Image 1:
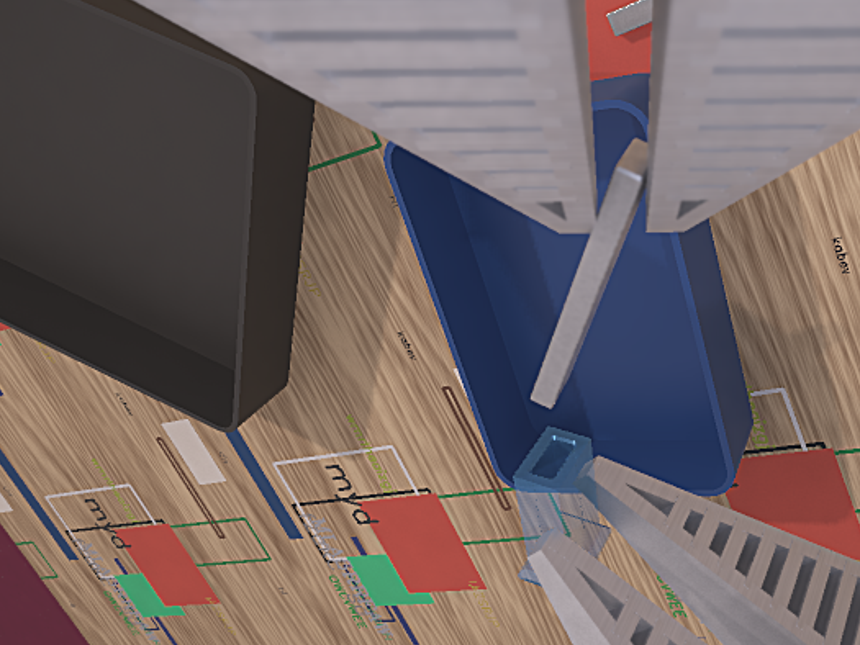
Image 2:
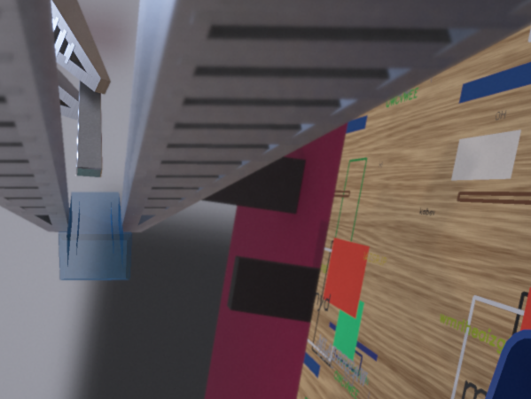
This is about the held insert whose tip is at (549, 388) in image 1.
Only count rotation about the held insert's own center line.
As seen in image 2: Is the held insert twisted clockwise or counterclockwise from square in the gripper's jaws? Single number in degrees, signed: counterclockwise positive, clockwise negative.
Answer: 20
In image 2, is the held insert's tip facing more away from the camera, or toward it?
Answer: Toward
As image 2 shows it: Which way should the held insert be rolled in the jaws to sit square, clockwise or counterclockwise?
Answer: Clockwise
